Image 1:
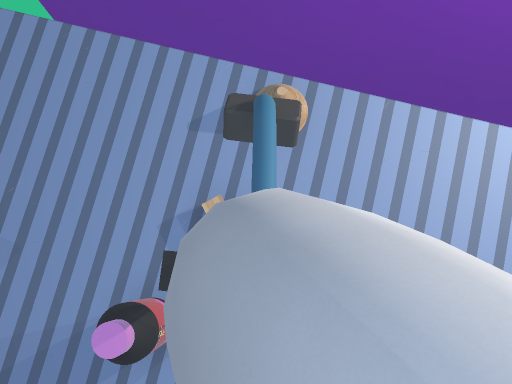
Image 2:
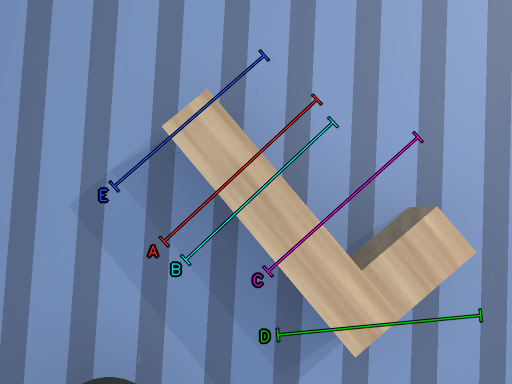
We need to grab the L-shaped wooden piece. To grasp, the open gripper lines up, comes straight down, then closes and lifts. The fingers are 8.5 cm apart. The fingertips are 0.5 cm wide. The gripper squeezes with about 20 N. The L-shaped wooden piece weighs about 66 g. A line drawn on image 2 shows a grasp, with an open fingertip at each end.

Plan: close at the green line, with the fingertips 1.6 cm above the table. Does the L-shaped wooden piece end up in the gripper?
No
